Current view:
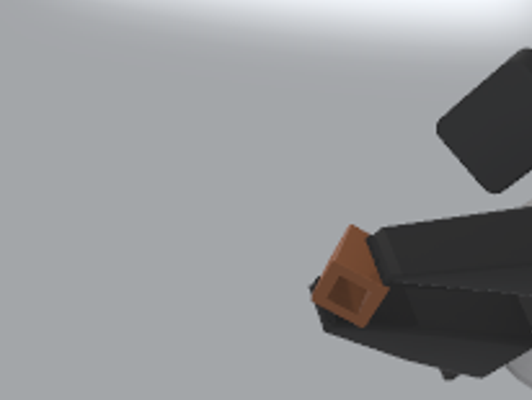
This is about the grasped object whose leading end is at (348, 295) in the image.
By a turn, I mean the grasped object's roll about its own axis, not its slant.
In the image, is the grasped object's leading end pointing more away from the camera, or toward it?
toward

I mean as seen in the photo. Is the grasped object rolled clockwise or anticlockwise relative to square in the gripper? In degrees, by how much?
anticlockwise, 17 degrees

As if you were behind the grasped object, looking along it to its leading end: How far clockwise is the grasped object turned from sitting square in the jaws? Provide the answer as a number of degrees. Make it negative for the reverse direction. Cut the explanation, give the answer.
17
